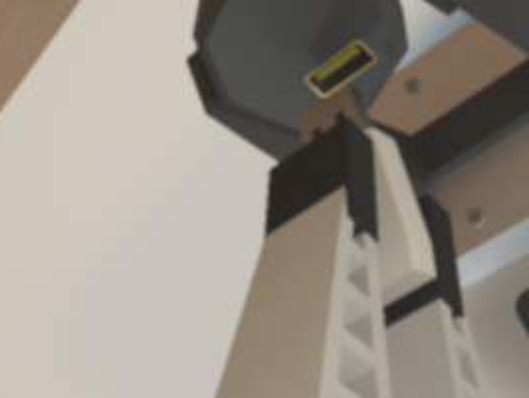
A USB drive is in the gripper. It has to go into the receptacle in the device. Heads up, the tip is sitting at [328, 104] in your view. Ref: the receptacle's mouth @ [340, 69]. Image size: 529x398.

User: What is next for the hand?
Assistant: Tilt the USB drive's back end 13° left and 17° toward the camera, pivoting on its tip. Shift the USB drive 2.5 mm right and 2.5 mm toward the camera. Then slide it straight in.

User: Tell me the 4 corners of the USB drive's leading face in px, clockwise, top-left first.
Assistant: [295, 117], [346, 81], [361, 90], [310, 126]

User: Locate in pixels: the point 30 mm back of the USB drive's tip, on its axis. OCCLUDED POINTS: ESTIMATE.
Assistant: [372, 245]

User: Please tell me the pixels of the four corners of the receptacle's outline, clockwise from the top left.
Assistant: [306, 79], [358, 41], [375, 59], [323, 96]

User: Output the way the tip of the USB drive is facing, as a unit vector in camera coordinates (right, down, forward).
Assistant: [-0.23, -0.80, 0.55]

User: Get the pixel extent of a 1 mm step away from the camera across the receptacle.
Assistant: 4.6

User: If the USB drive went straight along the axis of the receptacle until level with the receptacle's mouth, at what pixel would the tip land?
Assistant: [327, 81]

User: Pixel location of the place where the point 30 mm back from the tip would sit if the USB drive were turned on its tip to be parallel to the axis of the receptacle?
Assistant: [330, 215]

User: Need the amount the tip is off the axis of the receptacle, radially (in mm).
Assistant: 3.5 mm
